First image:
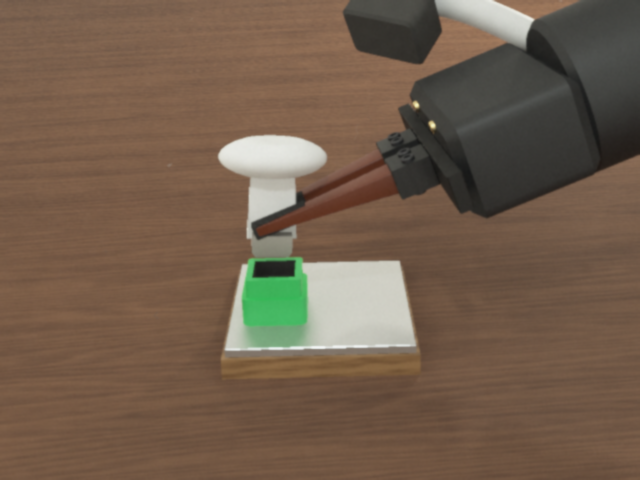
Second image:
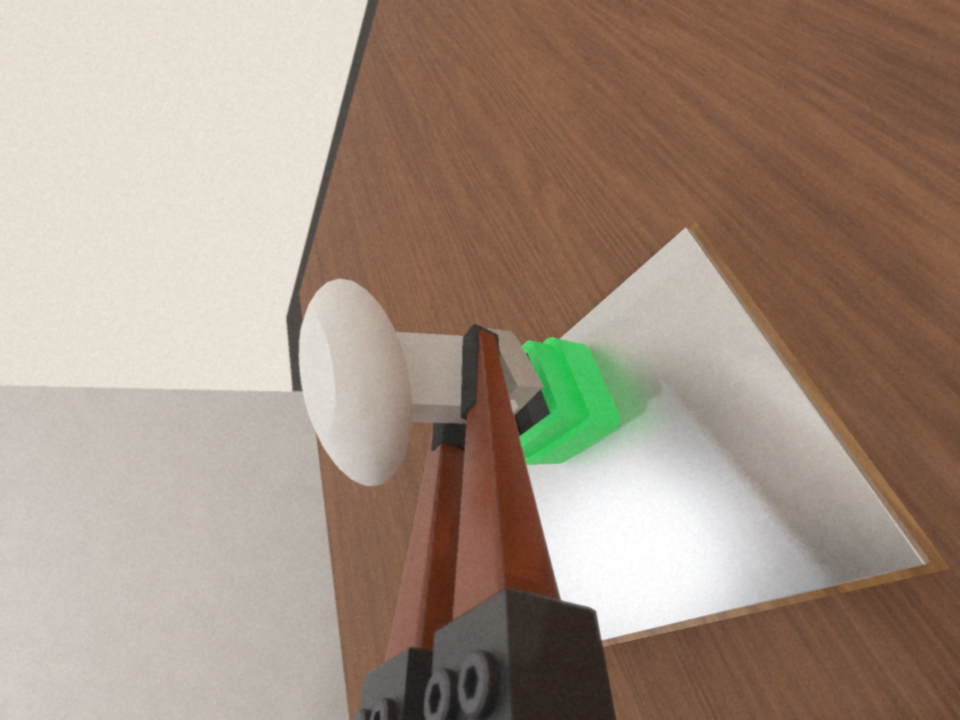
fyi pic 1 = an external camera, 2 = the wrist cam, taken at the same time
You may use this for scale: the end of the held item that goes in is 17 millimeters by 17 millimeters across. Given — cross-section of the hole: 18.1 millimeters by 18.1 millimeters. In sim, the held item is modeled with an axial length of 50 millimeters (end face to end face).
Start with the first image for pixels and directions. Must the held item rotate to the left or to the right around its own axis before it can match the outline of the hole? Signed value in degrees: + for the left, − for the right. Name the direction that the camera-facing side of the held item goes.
+5
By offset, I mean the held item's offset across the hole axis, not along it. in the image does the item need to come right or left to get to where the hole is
right
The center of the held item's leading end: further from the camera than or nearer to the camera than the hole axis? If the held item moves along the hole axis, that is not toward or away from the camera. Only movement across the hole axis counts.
Further
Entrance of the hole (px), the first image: (274, 268)
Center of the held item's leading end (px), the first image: (271, 250)
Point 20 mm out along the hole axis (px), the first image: (272, 225)
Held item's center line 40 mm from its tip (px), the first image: (273, 162)
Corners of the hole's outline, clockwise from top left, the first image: (254, 261), (295, 260), (294, 277), (251, 278)
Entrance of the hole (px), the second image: (516, 399)
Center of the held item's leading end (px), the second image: (514, 380)
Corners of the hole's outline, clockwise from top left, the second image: (488, 388), (527, 352), (550, 413), (506, 446)
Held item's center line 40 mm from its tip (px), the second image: (365, 373)
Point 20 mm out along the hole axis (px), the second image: (454, 394)
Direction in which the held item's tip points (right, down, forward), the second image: [0.77, 0.06, 0.63]
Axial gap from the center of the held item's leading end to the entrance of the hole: 5.7 mm
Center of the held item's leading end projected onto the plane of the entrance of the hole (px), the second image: (530, 382)
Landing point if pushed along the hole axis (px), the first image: (271, 262)
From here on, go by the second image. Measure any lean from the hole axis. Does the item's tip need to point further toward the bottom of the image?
Yes
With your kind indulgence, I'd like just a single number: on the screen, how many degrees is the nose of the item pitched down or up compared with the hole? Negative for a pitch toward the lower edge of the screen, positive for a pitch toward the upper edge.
+3°
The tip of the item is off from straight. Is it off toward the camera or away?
away
